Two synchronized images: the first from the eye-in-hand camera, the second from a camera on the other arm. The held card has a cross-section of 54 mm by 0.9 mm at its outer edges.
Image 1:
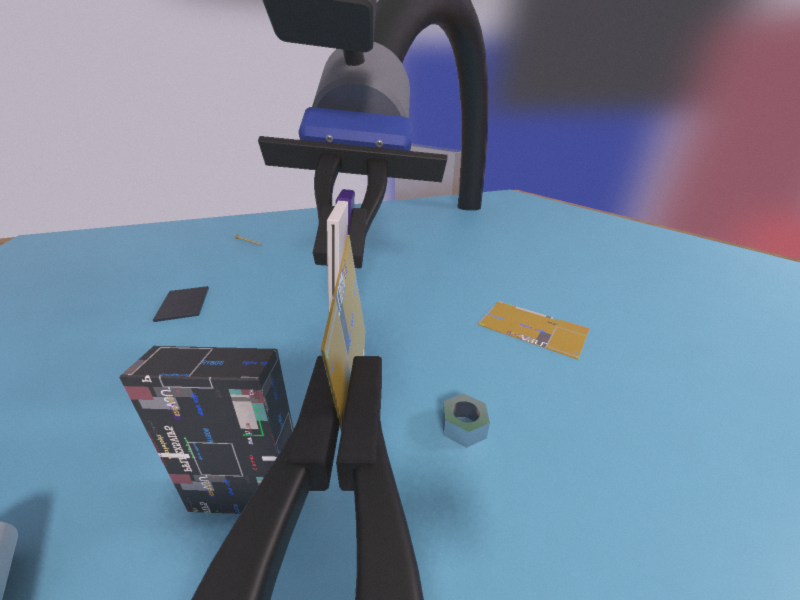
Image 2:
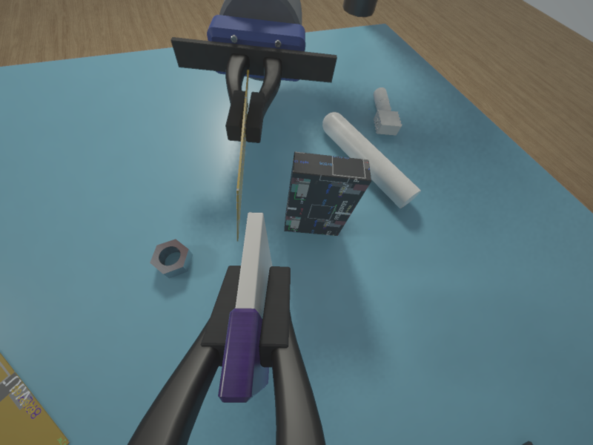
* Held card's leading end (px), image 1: [357, 286]
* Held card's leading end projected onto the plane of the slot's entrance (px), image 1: [359, 274]
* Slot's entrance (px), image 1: [333, 273]
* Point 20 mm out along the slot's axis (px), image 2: [265, 210]
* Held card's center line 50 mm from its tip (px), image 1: [350, 347]
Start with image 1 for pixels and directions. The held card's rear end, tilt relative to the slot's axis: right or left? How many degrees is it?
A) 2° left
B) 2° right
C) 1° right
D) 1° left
B
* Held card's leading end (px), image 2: [237, 221]
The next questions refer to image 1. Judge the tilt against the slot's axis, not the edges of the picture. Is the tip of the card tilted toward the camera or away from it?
away
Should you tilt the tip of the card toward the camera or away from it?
toward
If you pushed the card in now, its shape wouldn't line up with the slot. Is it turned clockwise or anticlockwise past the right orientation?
It's turned anticlockwise past it.
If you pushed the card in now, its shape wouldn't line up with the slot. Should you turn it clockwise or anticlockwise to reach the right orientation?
Turn it clockwise.
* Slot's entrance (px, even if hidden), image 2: [262, 244]
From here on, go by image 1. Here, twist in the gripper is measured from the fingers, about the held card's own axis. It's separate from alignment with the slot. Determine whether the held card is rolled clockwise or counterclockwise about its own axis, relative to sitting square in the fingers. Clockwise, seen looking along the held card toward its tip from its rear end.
Counterclockwise
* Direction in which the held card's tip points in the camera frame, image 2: [0.04, 0.88, -0.48]
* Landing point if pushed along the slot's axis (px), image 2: [234, 243]
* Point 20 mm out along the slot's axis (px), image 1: [326, 292]
